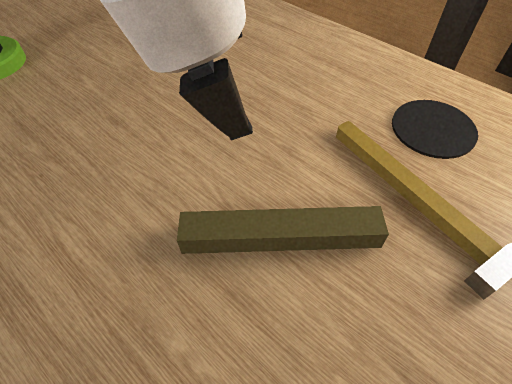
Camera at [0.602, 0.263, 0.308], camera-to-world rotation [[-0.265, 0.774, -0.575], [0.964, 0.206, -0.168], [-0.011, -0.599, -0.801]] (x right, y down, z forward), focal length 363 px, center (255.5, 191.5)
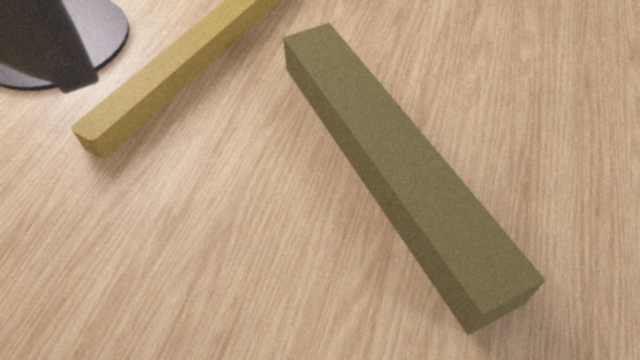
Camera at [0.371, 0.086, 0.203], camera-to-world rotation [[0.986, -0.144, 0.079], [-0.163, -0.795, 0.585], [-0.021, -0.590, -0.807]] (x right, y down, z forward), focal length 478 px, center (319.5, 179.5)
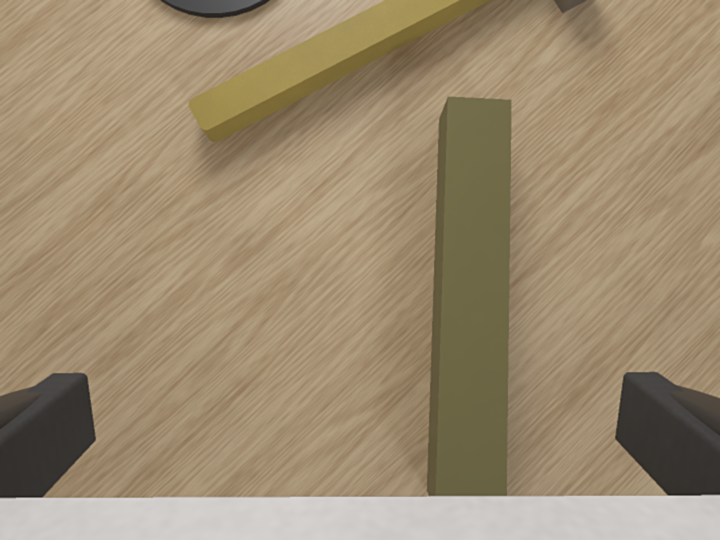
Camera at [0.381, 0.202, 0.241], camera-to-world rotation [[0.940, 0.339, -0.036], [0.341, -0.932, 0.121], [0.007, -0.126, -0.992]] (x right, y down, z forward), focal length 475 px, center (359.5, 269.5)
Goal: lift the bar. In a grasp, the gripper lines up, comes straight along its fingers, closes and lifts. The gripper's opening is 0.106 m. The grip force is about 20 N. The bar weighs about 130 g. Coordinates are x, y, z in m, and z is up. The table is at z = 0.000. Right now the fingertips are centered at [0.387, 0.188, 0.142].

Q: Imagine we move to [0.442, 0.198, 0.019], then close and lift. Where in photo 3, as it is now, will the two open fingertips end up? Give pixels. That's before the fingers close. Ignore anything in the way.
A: [361, 385] and [592, 385]

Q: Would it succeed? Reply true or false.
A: true
